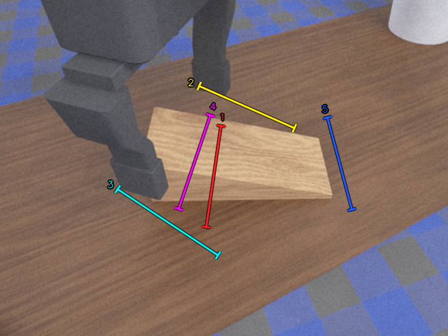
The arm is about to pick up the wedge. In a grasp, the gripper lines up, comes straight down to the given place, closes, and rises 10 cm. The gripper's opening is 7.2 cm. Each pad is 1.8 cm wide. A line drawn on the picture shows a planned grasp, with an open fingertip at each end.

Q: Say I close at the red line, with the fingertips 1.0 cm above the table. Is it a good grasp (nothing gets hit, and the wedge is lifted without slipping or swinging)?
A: Yes
